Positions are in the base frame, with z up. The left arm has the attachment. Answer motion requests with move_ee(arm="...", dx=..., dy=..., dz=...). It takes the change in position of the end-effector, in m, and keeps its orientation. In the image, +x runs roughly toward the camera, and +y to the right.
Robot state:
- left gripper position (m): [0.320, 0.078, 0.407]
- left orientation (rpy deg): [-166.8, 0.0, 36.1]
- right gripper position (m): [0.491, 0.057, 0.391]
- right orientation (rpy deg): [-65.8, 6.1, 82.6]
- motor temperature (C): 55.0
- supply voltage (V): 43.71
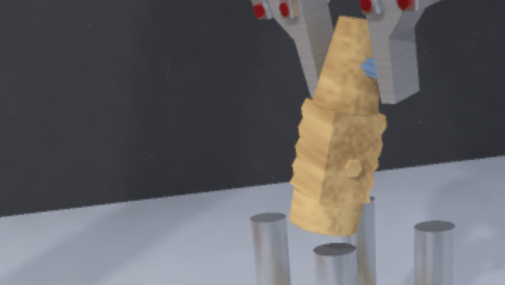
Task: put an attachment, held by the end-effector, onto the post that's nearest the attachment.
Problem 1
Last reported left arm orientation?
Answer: [-166.8, 0.0, 36.1]
